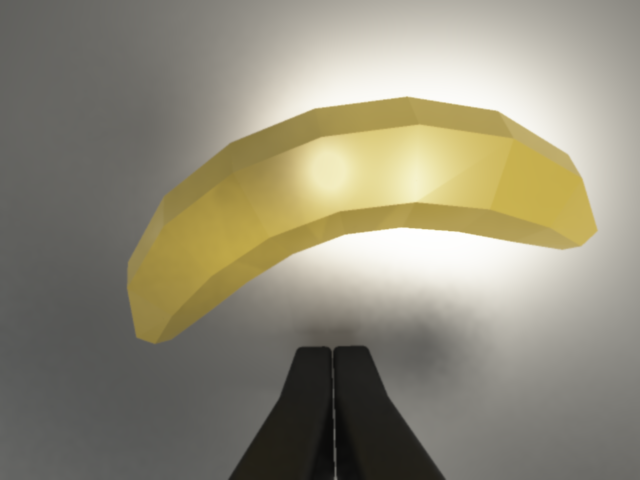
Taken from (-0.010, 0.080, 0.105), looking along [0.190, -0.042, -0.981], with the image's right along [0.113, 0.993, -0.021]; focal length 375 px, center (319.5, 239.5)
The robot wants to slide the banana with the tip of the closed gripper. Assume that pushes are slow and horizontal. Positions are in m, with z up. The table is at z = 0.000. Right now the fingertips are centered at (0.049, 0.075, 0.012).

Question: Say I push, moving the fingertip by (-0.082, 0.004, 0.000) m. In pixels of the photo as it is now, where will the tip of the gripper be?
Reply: (314, 62)

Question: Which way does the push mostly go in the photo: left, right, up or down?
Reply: up

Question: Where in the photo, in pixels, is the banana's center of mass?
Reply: (337, 203)

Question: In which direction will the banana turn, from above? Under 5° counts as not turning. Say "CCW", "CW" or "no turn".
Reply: CW

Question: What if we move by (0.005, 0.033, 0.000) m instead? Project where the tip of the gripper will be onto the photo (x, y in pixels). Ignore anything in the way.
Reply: (455, 391)

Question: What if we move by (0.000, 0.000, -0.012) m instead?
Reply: (332, 363)

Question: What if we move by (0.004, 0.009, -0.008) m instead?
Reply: (365, 380)

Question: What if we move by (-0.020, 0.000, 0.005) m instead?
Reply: (325, 323)

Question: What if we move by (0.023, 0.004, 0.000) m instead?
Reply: (356, 457)
